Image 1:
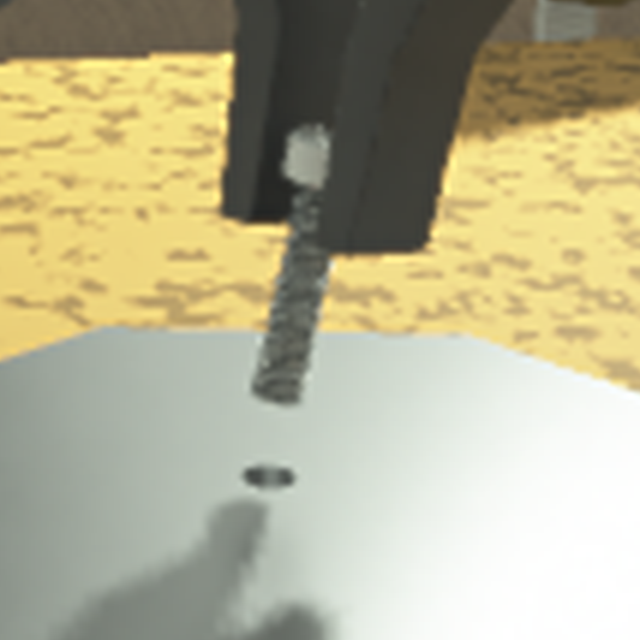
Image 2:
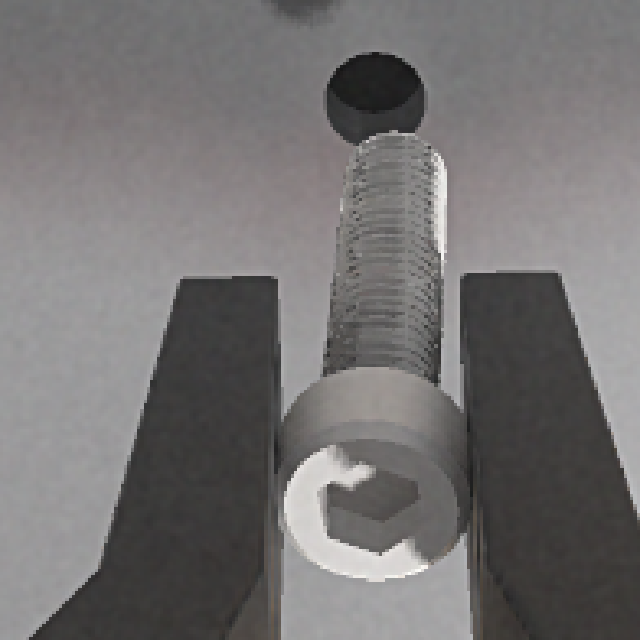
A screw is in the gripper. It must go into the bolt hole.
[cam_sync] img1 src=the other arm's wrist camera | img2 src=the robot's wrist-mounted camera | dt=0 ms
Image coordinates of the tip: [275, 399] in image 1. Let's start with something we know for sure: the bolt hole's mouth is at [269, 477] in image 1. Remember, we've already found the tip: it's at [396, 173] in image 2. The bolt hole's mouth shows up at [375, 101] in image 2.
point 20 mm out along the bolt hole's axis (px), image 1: [276, 309]
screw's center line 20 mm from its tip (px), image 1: [314, 227]
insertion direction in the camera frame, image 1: [0.00, 0.93, 0.37]
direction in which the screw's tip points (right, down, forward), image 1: [-0.18, 0.94, 0.29]
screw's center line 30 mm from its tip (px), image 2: [371, 508]
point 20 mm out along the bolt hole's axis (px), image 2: [379, 220]
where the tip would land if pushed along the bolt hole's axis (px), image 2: [393, 125]
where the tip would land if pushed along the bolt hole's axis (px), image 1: [272, 470]
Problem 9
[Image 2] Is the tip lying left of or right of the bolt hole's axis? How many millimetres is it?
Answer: right, 1 mm
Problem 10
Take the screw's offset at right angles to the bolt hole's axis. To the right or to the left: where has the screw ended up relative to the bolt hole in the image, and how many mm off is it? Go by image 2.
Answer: To the right, 1 mm
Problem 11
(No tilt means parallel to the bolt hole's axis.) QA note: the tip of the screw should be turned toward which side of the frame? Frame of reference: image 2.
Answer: Left
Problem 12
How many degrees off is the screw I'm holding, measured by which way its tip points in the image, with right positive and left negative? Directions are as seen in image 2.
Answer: 3.7°
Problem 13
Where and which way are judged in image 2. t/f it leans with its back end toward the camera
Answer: false
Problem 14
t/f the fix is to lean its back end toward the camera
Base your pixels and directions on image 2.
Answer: true
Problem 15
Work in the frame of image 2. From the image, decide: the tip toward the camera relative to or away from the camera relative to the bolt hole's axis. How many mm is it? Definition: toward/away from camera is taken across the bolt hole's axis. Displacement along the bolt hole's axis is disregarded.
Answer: away, 2 mm
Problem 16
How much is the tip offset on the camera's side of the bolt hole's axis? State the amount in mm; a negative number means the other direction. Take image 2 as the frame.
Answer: -2
